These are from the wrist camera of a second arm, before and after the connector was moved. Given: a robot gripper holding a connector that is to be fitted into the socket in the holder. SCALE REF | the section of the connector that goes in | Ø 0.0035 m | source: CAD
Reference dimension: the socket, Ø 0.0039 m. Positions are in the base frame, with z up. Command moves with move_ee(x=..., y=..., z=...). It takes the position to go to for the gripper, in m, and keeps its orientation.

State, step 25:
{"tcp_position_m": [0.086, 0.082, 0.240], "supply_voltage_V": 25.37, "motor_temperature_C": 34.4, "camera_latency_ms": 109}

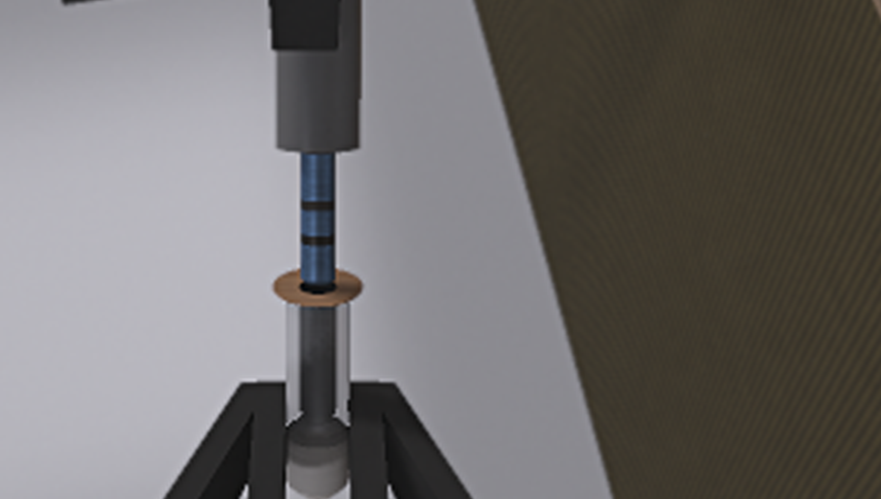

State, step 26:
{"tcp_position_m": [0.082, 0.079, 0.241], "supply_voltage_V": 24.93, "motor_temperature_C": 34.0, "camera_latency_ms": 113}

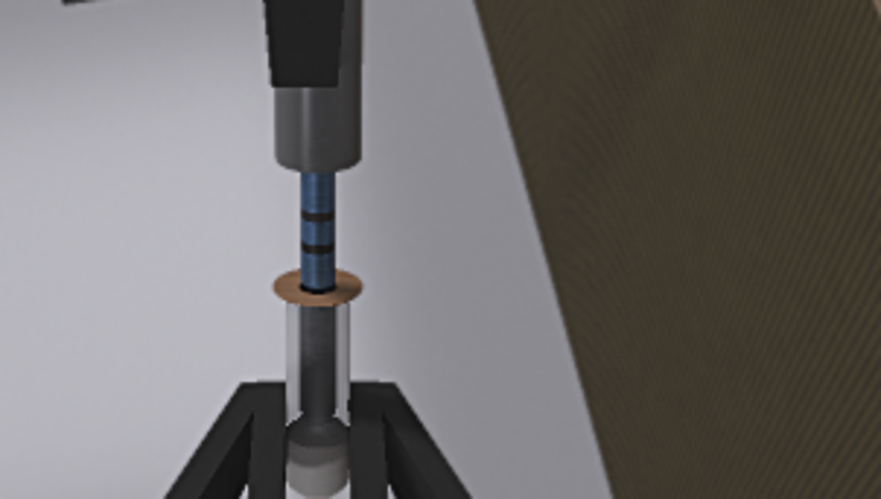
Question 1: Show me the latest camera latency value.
113 ms

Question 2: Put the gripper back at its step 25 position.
move_ee(x=0.086, y=0.082, z=0.240)
